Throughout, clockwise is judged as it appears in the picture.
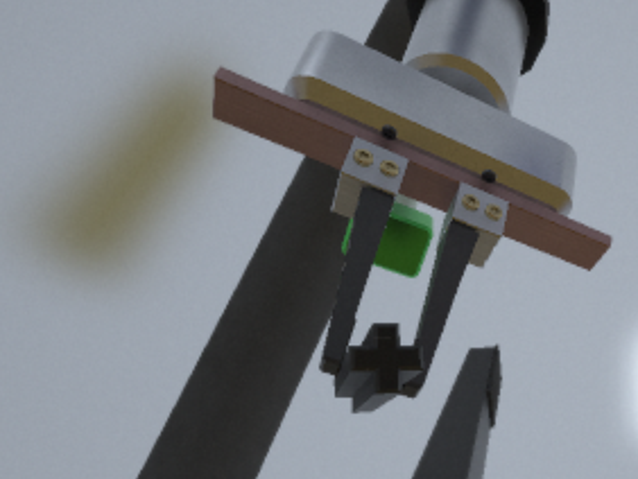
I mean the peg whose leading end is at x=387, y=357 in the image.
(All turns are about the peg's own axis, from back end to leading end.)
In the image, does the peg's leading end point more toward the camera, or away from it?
toward
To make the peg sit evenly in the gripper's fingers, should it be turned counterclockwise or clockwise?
clockwise
